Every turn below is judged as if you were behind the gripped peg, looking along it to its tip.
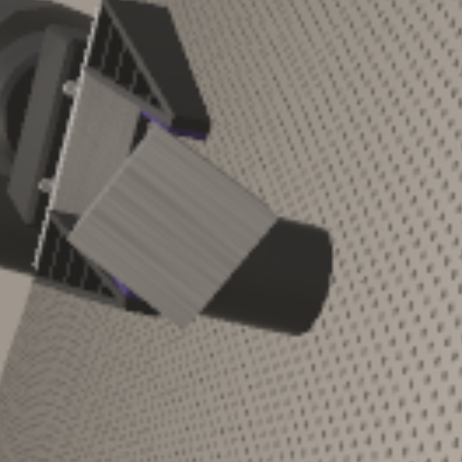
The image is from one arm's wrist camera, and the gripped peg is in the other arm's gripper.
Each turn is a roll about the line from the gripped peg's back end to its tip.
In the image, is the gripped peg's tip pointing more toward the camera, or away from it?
toward
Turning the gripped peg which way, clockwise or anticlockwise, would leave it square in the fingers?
clockwise
